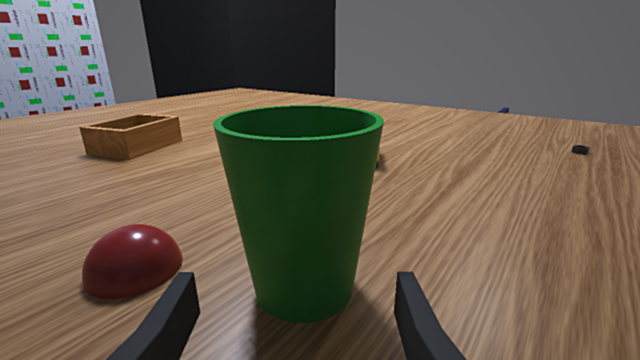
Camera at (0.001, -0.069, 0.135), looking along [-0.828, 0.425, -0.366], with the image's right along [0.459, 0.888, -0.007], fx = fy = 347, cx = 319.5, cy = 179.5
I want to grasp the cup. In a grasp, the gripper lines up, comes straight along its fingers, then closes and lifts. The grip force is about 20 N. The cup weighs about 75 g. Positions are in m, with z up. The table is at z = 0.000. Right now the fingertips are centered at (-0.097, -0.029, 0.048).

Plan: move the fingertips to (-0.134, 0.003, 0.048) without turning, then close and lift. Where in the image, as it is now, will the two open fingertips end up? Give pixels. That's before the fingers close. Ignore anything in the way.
(251, 228) and (398, 227)

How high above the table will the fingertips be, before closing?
0.048 m

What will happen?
A finger hits the cup on the way in.

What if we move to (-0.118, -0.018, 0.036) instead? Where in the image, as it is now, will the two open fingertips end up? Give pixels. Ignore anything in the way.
(217, 279) and (382, 279)
